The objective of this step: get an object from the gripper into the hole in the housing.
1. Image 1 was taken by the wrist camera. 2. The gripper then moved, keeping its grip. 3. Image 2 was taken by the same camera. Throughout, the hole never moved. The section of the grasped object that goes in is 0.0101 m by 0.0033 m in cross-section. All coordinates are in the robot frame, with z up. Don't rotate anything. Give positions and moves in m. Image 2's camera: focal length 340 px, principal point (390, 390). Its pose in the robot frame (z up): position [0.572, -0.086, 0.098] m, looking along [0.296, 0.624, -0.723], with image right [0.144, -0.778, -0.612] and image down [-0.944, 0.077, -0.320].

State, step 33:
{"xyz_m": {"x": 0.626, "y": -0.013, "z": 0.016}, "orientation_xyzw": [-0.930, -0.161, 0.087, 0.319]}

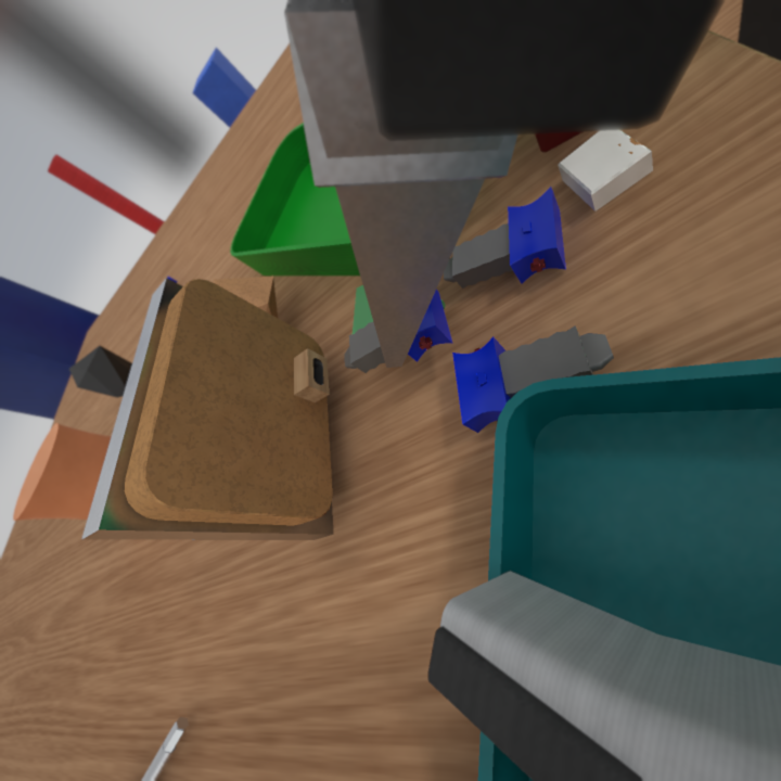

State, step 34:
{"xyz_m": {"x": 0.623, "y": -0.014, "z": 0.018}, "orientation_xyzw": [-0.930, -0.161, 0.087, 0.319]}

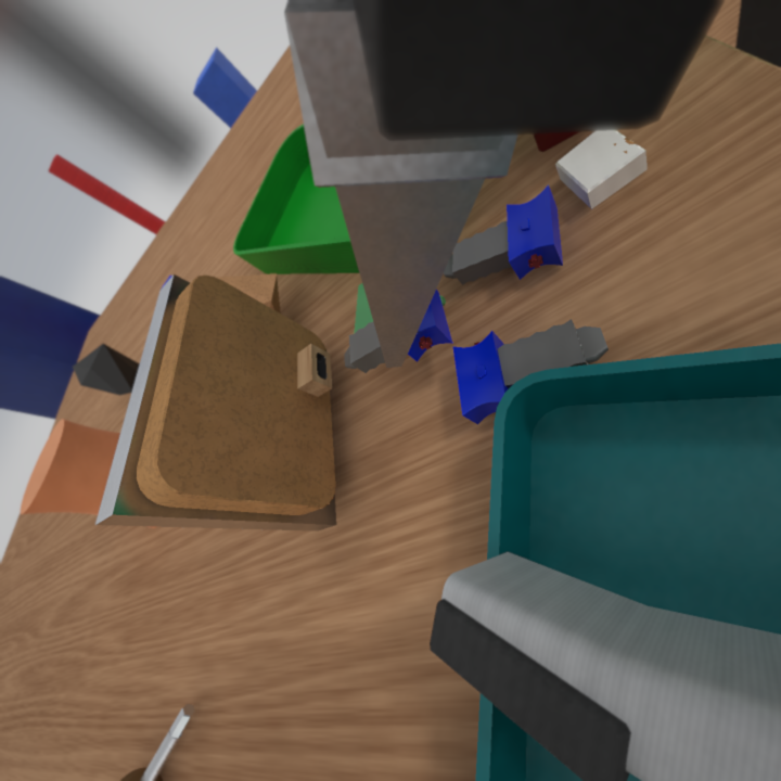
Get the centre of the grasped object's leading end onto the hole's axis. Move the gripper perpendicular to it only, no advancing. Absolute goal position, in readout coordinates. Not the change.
{"x": 0.626, "y": -0.013, "z": 0.019}
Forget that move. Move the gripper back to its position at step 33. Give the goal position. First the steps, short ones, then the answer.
Now at {"x": 0.623, "y": -0.014, "z": 0.018}
Move by {"x": 0.003, "y": 0.001, "z": -0.002}
x: 0.623 + 0.003 = 0.626
y: -0.014 + 0.001 = -0.013
z: 0.018 - 0.002 = 0.016
So: {"x": 0.626, "y": -0.013, "z": 0.016}
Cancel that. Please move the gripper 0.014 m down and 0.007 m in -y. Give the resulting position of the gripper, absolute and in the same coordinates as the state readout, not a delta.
{"x": 0.623, "y": -0.021, "z": 0.004}
